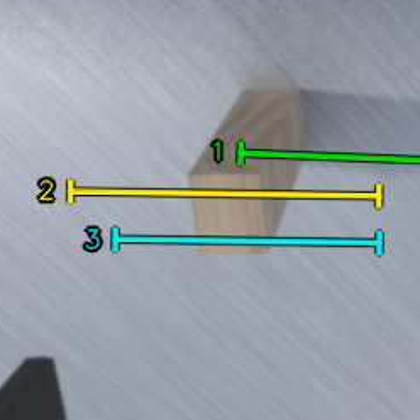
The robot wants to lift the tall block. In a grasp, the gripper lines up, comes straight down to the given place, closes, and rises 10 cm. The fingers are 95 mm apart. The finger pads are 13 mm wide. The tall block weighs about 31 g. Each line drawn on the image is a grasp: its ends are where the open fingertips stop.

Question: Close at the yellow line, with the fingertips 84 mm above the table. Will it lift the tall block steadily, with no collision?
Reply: No.
